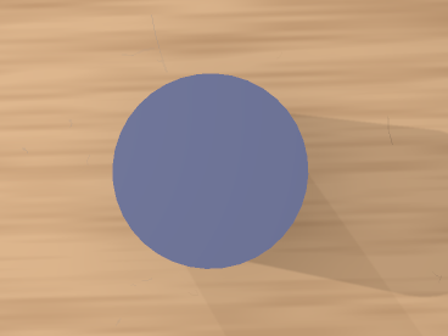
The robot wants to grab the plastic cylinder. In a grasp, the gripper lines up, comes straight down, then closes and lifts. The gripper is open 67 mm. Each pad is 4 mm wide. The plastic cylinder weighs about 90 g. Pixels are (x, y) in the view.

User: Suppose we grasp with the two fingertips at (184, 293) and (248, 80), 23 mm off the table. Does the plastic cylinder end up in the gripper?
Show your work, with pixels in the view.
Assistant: Way in: clear.
The fingers overlap it by 27 mm from their tips.
Width at the pads: 49 mm
Once gripped, the pads press on it head-on.
Weight: about 90 g
Center of mass: (217, 175), 1 mm horizontally from the middle of where it's gripped
The pads can hold that.
Answer: Yes.
